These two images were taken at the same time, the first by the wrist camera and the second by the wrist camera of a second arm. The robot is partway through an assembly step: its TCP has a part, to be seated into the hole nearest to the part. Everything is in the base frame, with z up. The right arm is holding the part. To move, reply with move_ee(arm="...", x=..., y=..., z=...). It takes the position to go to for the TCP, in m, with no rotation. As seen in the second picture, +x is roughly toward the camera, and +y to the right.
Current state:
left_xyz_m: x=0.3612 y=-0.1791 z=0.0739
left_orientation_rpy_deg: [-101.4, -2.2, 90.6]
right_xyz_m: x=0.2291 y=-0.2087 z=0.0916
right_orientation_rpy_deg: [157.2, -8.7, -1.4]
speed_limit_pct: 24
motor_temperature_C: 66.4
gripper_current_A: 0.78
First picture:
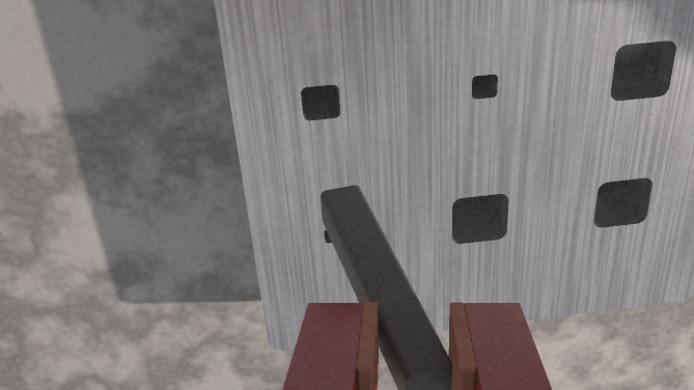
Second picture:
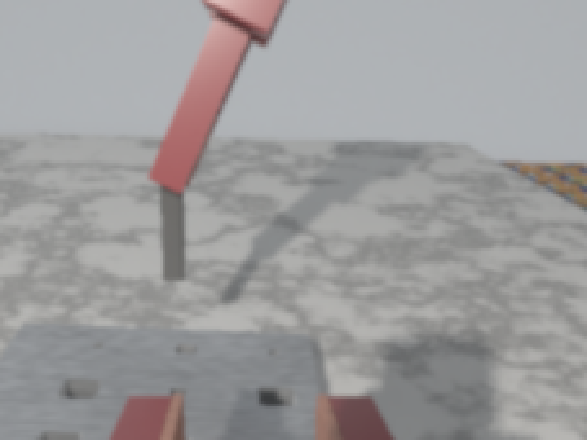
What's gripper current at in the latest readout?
0.78 A
